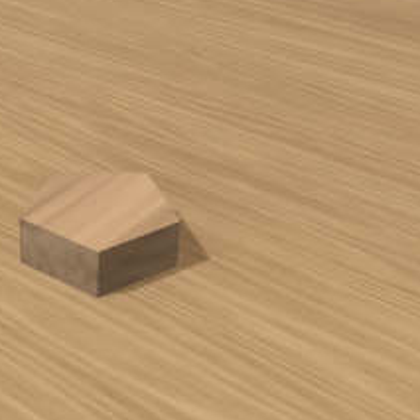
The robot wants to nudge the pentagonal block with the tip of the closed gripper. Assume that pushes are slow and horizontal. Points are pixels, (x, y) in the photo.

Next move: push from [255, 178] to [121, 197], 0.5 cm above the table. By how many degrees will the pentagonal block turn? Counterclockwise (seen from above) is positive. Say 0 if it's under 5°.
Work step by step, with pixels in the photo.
In the photo, it goes mostly left.
The center of mass is at [99, 228]. Projected to the push's height, it's at [99, 233].
The push's line passes above the center of mass.
Pushing left, above the center of mass, turns it counterclockwise.
Answer: 23
